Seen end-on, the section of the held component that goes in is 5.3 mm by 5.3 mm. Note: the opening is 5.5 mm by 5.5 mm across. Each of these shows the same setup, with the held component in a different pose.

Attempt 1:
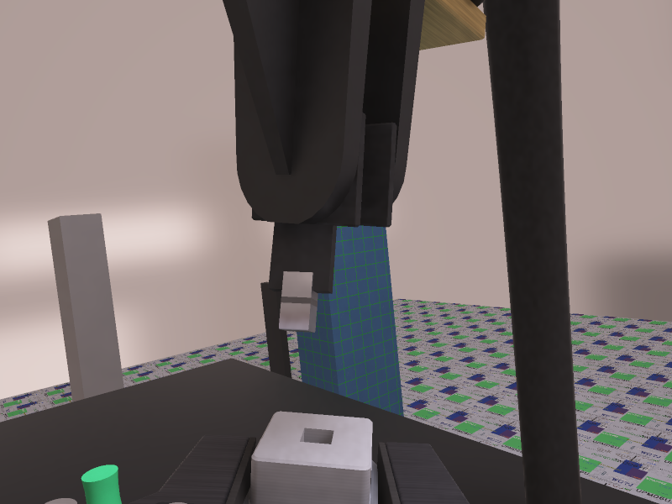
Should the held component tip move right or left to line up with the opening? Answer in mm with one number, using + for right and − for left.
4.3
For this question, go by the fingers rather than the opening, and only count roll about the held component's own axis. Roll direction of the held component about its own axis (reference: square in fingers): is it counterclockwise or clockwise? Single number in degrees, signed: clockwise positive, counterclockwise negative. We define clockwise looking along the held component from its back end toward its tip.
-26
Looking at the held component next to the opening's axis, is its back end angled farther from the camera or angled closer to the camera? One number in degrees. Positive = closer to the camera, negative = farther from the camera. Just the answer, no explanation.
-17
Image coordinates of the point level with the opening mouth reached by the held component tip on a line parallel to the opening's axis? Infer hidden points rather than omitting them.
(293, 435)
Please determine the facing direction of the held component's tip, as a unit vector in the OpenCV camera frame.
[-0.06, 0.98, -0.21]

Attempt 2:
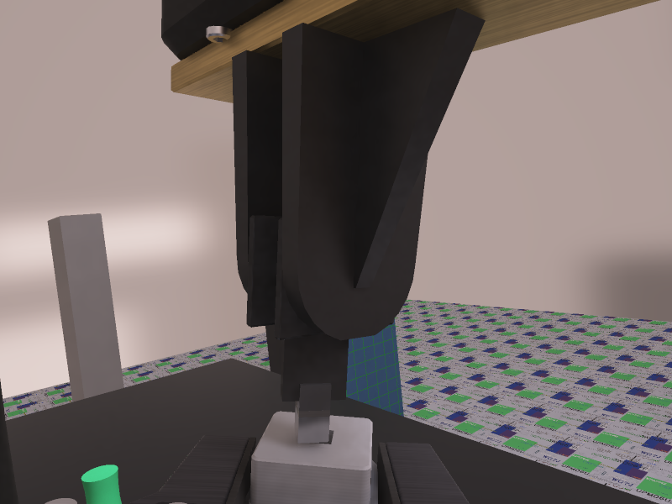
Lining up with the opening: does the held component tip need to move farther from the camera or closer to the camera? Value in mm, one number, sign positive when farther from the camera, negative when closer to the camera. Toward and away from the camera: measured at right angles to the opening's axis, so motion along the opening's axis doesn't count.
2.2
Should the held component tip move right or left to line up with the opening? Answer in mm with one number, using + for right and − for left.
1.1
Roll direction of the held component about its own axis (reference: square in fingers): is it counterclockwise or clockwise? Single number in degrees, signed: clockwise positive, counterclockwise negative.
26
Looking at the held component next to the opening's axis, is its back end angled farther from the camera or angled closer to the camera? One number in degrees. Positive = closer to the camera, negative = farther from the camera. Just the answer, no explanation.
0
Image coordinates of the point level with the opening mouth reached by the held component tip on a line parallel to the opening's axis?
(310, 441)
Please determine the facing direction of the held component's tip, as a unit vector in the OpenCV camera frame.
[-0.05, 1.00, 0.08]
